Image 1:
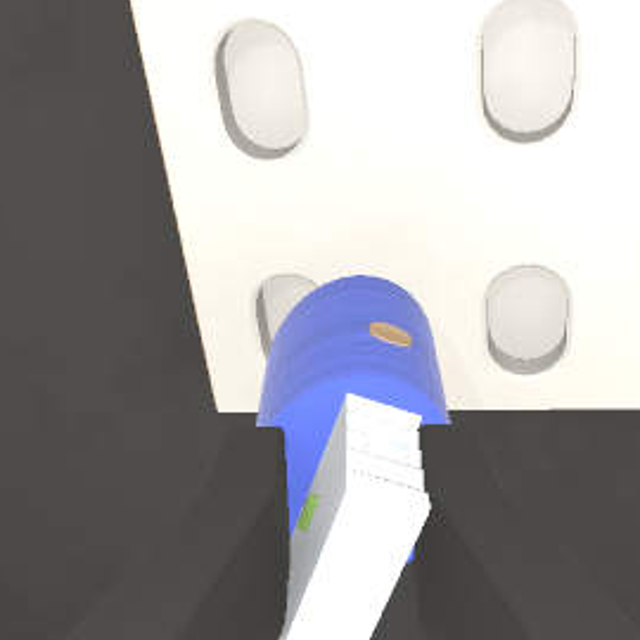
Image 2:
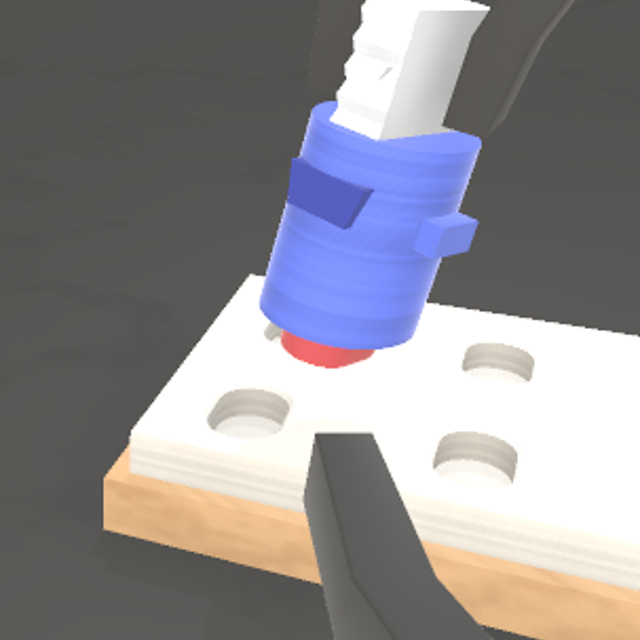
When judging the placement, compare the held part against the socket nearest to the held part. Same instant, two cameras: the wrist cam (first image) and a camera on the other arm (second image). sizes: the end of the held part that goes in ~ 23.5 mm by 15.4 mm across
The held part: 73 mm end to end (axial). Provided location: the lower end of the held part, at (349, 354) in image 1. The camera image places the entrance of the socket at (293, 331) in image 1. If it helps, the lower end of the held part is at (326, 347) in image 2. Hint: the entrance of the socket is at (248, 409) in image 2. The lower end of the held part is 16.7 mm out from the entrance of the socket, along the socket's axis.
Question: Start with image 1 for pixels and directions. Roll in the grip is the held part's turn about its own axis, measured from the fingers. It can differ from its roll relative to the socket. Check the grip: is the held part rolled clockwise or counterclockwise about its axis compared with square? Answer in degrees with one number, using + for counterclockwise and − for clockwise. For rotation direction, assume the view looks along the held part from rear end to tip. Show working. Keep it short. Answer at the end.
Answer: Across its tip, its midline runs from (312, 342) to (385, 365)
Square in the fingers, that would run from (310, 354) to (387, 353)
So it's rolled about 20° clockwise
So: -20
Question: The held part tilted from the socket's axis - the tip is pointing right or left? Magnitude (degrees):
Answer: left, 7°
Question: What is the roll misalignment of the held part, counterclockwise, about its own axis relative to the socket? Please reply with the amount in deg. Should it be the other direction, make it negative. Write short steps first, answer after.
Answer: Across its tip, its midline runs from (312, 342) to (385, 365)
Matched to the socket, that would run from (310, 357) to (387, 350)
So it's rolled about 25° clockwise
So: -25
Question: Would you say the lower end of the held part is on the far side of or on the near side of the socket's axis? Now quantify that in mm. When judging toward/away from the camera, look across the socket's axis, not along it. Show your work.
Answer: Image 1: tip at (349, 354), socket at (293, 331)
Image 2: tip at (326, 347), socket at (248, 409)
Let g be the gap along the axis, d the offset away from image 1's camera, and s the offset to the right in image 1
s ≈ 11.9 mm
In image 1 it looks -0.5 mm out along the axis: 0.49 g + 0.87 d - 0.05 s = -0.5
In image 2 it looks 14.4 mm out along the axis: 0.87 g - 0.38 d - 0.31 s = 14.4
Solving: g = 16.7 mm, d = -9.3 mm
So: near side, 9.3 mm
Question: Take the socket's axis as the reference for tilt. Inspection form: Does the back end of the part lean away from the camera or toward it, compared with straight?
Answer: The back end leans 8° toward the camera.
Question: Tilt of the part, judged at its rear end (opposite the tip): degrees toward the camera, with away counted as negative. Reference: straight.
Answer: 8°
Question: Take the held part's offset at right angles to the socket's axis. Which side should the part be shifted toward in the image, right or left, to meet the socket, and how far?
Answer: Left, 11.9 mm
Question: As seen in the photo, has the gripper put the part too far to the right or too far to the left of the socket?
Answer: It has put it too far to the right.
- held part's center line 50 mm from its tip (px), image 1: (350, 492)
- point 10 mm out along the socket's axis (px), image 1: (283, 353)
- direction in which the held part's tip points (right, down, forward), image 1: [0.01, -0.53, 0.85]
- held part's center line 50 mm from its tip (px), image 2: (398, 120)
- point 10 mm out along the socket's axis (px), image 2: (252, 369)
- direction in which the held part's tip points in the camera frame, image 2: [-0.17, 0.88, 0.44]
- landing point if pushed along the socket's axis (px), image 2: (319, 416)
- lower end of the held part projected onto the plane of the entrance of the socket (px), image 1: (362, 315)
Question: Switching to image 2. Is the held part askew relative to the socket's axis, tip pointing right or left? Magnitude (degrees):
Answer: left, 10°
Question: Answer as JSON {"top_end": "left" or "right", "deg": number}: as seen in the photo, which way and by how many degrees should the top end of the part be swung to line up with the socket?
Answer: {"top_end": "left", "deg": 10}
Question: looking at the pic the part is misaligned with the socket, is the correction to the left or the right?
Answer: to the left
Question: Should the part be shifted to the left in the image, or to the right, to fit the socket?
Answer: It should be shifted to the left.
